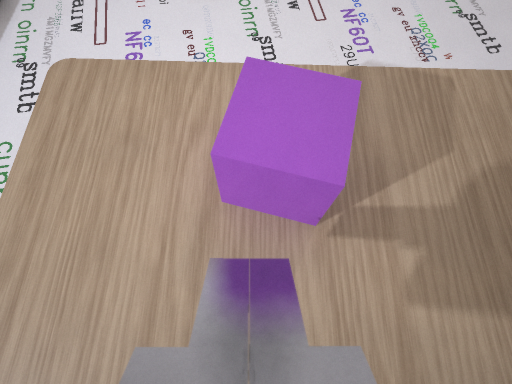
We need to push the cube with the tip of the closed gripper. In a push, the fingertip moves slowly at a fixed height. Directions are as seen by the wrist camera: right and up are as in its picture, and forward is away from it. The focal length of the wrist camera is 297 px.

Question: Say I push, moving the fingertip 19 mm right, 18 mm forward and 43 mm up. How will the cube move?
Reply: It slides, and turns counterclockwise by about 15° (seen from above).

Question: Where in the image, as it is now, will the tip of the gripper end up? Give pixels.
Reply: (296, 155)
